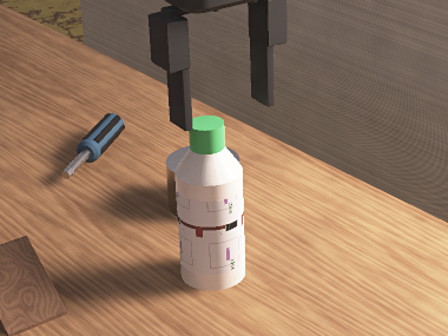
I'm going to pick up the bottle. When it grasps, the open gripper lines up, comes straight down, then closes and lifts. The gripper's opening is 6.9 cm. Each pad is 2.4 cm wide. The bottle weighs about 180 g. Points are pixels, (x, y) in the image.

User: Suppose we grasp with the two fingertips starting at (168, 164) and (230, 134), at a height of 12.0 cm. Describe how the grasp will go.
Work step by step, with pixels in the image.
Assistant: Way in: clear.
The fingers overlap it by 1.9 cm from their tips.
Width at the pads: 2.9 cm
Once gripped, the pads press on it head-on.
Weight: about 180 g
Center of mass: (210, 212), 0.4 cm horizontally from the middle of where it's gripped
The pads can hold that.
Answer: It's held firmly, and lifts cleanly.
